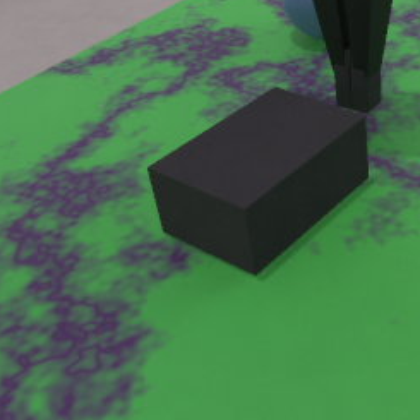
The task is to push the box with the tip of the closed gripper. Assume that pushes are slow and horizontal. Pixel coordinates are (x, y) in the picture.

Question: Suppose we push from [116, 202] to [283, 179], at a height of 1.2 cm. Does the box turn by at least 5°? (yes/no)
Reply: yes
